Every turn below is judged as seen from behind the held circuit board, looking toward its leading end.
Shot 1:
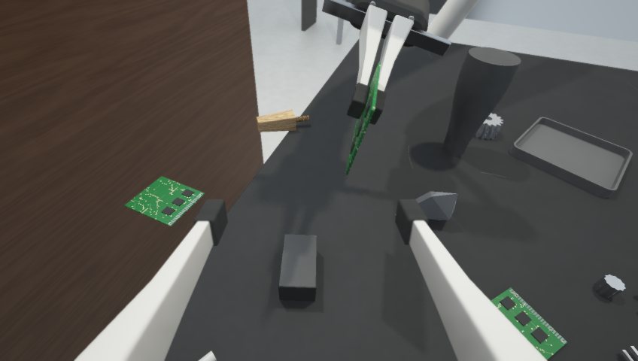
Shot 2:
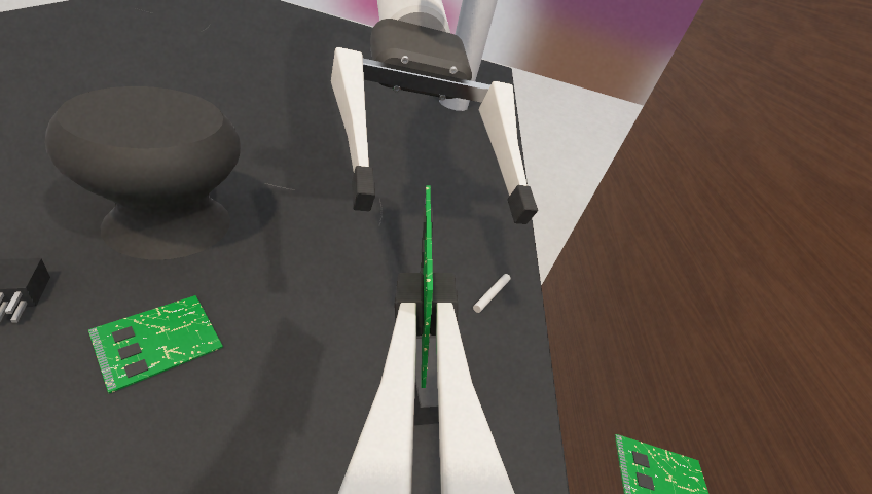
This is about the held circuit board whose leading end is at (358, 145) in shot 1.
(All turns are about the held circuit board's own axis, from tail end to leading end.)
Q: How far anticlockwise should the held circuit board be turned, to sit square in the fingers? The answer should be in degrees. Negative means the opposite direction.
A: 2.5
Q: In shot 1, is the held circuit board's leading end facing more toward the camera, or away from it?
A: Toward
